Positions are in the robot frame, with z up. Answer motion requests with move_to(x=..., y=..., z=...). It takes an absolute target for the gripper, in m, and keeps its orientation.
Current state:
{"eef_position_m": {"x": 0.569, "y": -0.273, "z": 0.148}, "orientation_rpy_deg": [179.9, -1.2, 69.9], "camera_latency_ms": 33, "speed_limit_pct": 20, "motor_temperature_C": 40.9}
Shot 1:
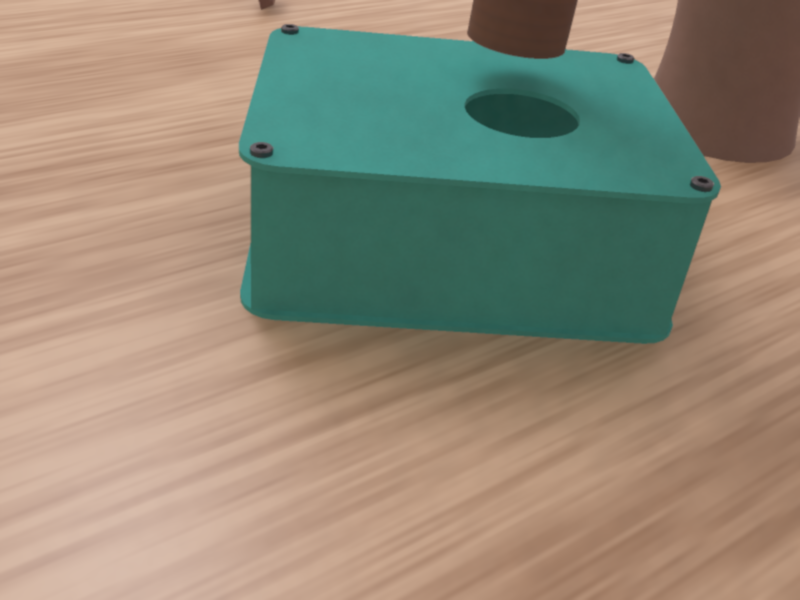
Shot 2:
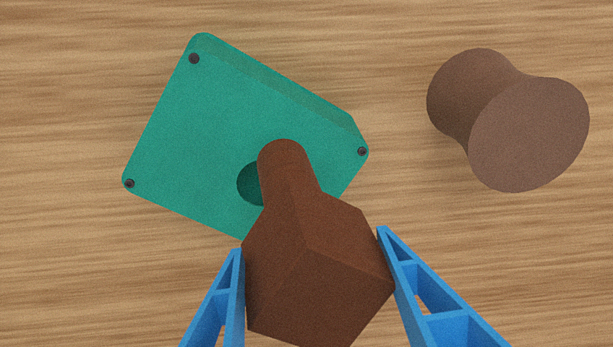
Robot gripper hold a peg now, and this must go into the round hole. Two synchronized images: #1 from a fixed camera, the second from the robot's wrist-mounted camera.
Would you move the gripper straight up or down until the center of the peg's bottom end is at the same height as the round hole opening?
move_to(x=0.569, y=-0.273, z=0.137)
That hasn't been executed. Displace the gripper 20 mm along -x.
move_to(x=0.549, y=-0.273, z=0.148)
